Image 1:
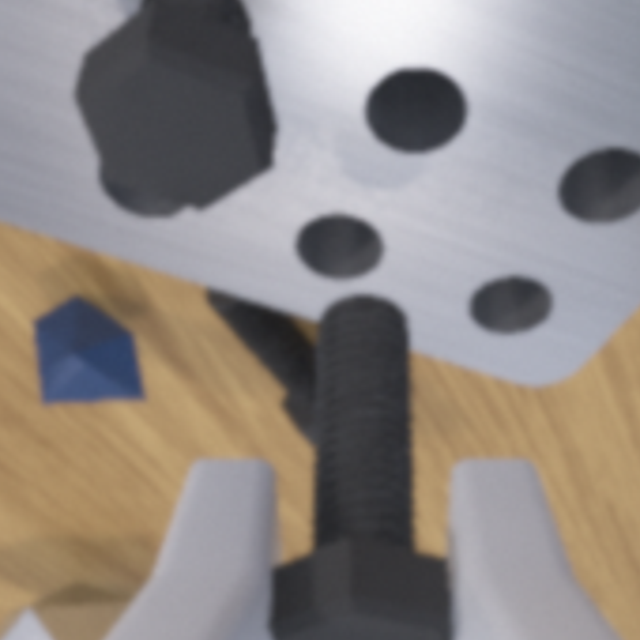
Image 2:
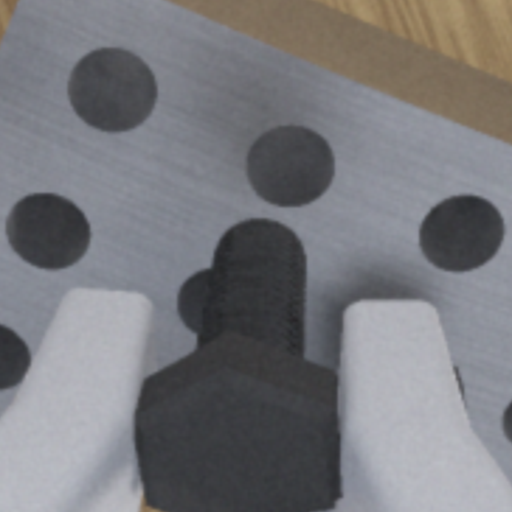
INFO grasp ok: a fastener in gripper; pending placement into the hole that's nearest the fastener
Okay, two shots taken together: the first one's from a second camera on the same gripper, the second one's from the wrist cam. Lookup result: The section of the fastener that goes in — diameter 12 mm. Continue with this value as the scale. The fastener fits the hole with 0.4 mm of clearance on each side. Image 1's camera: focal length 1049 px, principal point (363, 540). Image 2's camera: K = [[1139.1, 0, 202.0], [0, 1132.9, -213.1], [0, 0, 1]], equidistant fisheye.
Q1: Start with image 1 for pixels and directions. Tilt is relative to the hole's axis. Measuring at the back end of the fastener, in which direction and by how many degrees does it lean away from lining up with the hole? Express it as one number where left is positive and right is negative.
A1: -2°

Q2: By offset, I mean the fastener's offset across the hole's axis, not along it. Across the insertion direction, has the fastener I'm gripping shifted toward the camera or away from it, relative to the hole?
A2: It has shifted toward the camera.

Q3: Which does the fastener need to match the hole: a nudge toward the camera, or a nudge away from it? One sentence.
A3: It needs a nudge away from the camera.

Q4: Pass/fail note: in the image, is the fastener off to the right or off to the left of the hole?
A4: Off to the right

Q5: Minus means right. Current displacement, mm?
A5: -3.8 mm

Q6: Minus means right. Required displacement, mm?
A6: 3.8 mm
